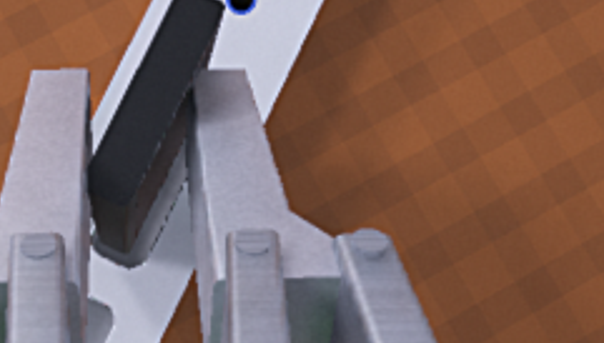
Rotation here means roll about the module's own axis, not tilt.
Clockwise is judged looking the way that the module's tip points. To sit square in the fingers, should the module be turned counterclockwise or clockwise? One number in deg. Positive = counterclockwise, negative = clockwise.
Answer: 27
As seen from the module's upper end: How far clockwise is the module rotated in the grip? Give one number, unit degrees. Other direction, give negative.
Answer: 27
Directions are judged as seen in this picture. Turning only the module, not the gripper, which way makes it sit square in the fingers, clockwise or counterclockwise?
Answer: Counterclockwise
